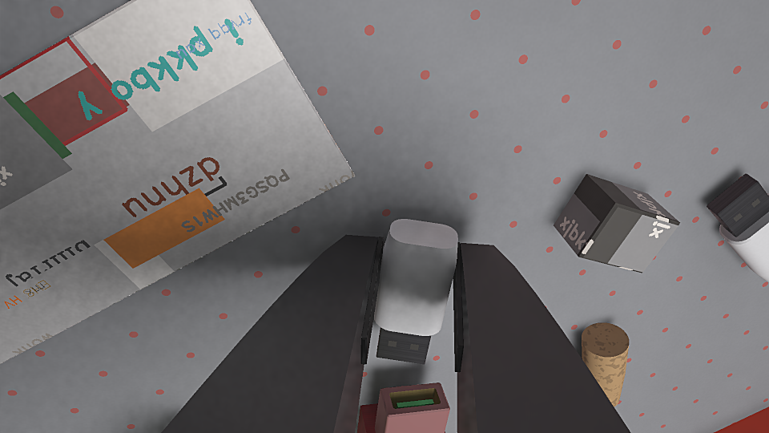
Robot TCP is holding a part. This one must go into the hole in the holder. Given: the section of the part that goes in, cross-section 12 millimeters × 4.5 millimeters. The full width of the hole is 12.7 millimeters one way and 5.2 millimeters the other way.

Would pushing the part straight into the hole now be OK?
Not yet. Twist the part 17° anticlockwise, as seen from its rear end. Shift the part 5 mm to the right. Then guide it straight in.

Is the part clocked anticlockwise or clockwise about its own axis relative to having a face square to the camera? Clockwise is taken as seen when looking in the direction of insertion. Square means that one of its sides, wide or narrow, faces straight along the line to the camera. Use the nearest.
anticlockwise
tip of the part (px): (400, 354)
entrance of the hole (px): (415, 398)
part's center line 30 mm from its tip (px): (418, 259)
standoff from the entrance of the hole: 14 mm
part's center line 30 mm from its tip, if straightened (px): (417, 256)
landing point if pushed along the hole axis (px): (394, 393)
